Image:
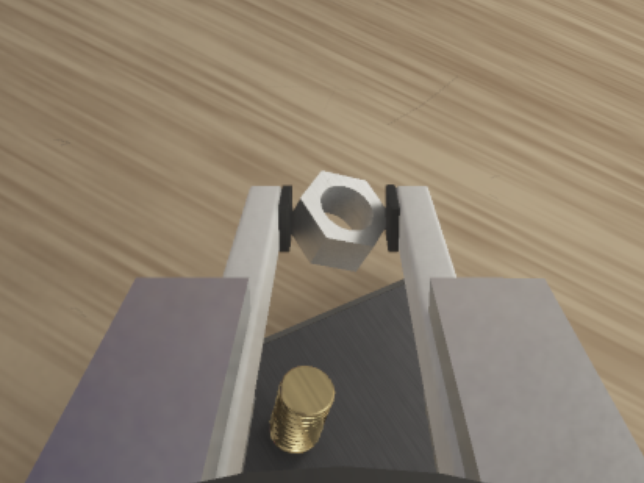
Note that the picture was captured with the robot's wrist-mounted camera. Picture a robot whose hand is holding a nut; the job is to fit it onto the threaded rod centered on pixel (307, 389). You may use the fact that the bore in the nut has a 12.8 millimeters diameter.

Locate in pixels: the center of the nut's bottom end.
x=330, y=234
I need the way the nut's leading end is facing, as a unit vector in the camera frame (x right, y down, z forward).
[-0.37, 0.60, 0.71]
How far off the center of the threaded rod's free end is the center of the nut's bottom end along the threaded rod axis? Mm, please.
9.3 mm
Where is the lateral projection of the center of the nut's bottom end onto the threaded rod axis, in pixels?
x=314, y=366
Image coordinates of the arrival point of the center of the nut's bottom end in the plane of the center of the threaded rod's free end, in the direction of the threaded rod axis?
x=323, y=259
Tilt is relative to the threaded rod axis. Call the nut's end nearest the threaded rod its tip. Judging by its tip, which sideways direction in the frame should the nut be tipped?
Right
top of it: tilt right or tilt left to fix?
left
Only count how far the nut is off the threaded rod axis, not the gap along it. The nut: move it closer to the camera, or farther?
Closer
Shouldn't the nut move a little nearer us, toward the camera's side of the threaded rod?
Yes
